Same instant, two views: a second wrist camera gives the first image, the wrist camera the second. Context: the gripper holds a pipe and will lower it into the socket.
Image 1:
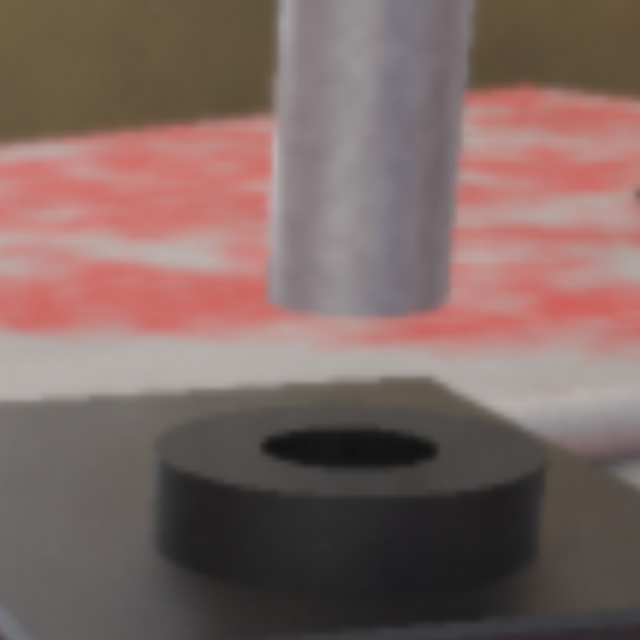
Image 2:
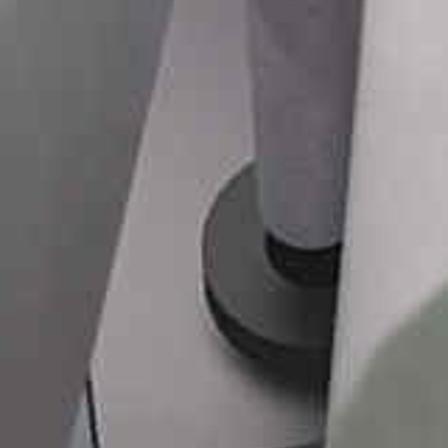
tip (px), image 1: [356, 300]
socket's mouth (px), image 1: [349, 447]
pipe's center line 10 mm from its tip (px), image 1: [373, 49]
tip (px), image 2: [312, 201]
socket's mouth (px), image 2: [319, 240]
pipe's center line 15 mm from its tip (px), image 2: [307, 75]
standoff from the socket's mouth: 6.6 mm
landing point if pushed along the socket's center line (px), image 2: [314, 251]
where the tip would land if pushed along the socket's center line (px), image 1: [346, 453]
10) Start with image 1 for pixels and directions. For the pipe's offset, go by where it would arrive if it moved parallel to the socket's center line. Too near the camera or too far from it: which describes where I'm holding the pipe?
Too near the camera.
